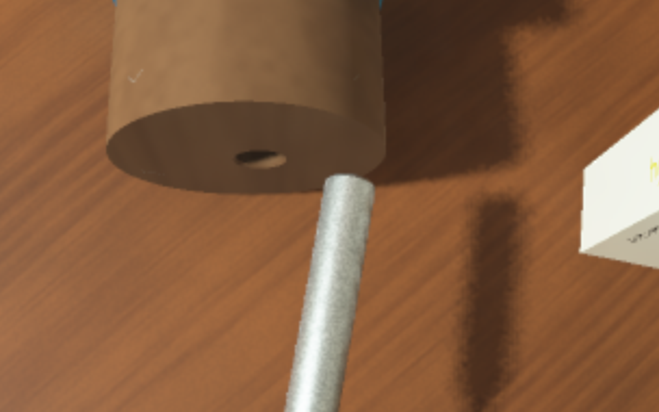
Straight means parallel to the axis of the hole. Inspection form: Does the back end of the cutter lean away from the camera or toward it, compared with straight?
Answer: The back end leans 4° toward the camera.
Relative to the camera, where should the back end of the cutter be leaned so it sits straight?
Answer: Away from the camera
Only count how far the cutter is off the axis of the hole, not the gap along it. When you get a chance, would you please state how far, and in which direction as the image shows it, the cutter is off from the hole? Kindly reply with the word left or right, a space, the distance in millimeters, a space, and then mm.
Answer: right 13.6 mm
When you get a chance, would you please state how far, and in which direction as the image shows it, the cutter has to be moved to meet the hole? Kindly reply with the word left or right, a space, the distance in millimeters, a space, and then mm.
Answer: left 13.6 mm
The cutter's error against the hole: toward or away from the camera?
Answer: Toward
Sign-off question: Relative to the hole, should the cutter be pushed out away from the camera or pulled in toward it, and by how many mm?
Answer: Out away from the camera, 11.3 mm
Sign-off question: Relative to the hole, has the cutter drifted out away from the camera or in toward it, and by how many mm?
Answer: In toward the camera, 11.3 mm
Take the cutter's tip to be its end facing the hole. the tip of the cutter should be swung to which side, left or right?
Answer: left
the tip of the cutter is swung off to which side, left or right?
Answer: right
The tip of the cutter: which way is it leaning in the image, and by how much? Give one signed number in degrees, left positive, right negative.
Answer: -10°
